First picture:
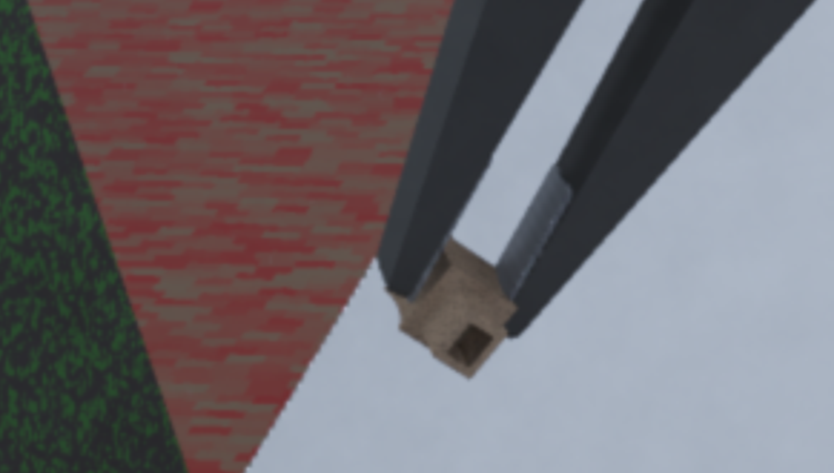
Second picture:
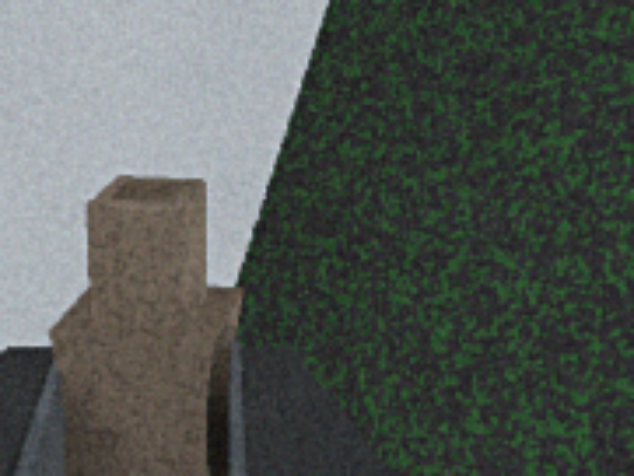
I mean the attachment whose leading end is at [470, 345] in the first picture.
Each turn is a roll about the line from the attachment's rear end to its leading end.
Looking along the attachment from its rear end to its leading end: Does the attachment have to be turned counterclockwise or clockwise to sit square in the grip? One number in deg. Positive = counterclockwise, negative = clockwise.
-11.0

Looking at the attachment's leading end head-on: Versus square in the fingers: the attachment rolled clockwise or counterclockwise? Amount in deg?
Clockwise, 11.0°
